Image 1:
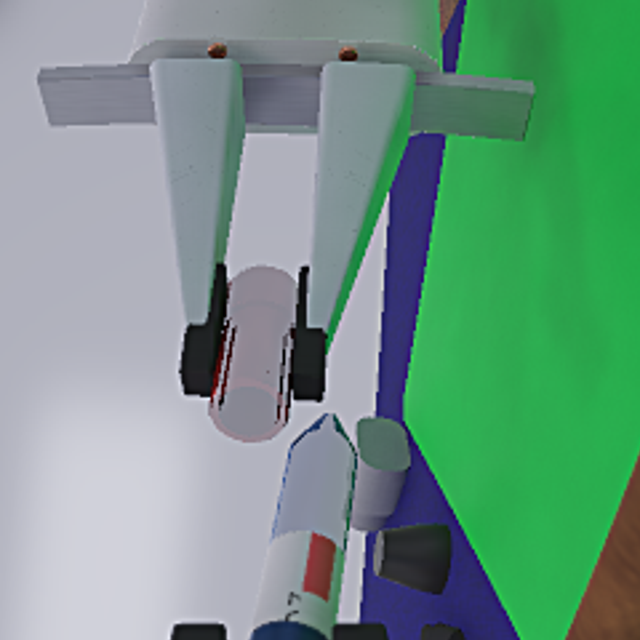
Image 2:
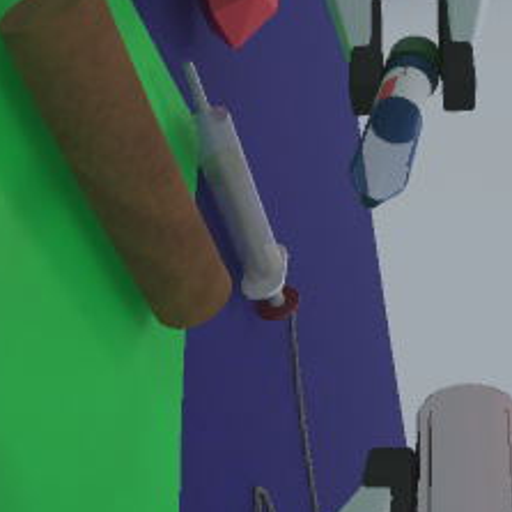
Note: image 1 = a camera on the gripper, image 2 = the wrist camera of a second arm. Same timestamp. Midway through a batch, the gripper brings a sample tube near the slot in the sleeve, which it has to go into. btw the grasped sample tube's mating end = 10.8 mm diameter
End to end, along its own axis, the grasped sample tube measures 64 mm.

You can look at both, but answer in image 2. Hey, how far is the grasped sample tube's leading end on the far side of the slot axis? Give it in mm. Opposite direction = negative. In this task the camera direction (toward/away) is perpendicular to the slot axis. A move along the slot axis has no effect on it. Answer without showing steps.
-20
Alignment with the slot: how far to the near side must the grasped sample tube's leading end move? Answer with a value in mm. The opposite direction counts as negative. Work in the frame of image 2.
-20
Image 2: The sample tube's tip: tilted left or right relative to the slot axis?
Left
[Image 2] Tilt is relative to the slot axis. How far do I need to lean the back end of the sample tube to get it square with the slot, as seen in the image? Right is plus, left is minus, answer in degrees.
-5°
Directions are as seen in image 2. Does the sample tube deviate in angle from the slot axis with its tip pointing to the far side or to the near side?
Near side
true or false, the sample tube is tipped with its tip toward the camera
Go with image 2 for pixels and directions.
true
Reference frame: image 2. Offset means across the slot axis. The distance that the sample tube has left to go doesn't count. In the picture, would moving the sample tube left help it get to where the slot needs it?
No
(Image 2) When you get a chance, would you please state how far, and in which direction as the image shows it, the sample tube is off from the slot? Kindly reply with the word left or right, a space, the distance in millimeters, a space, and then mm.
left 17 mm
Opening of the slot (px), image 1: (249, 411)
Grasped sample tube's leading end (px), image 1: (329, 419)
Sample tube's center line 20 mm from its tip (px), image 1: (315, 502)
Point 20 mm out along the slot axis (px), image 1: (240, 474)
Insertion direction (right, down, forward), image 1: [0.05, -0.70, 0.71]
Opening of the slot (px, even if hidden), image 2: (468, 417)
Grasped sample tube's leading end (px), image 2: (370, 202)
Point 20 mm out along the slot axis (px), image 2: (465, 331)
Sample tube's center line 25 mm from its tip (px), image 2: (391, 135)
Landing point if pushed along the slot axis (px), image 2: (355, 321)
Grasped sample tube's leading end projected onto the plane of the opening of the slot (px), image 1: (331, 326)
